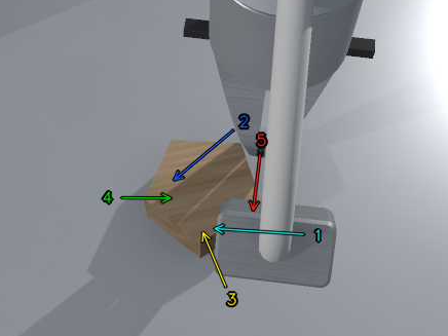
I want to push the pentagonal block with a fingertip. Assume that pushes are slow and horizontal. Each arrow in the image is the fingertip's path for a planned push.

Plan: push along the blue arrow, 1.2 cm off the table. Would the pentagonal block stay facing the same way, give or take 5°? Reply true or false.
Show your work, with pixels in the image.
The push goes from [233, 130] to [174, 179].
In the image, it goes mostly left.
The center of mass is at [203, 194].
The push's line passes above the center of mass.
Pushing left, above the center of mass, turns it counterclockwise.
Answer: false
